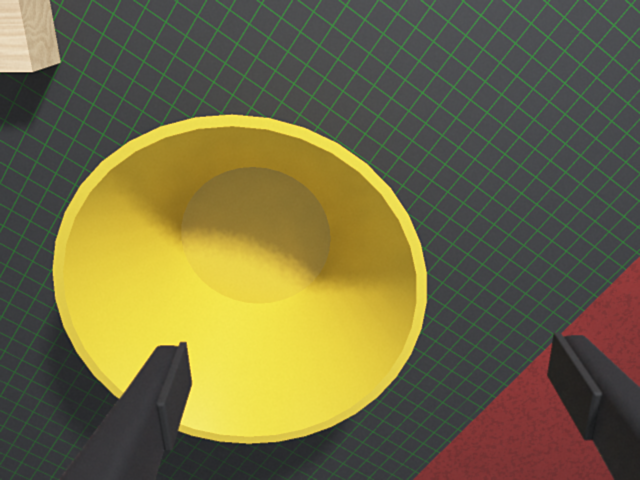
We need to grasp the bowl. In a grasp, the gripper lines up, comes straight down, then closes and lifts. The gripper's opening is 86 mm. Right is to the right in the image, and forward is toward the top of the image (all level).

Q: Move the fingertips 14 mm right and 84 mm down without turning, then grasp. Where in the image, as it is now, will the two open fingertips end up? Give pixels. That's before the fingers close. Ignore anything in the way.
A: [273, 227] and [505, 221]

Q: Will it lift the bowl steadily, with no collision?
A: No

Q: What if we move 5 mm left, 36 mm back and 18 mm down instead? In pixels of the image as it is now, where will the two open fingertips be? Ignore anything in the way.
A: [196, 429] and [491, 422]

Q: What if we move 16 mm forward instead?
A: [184, 305] and [560, 296]
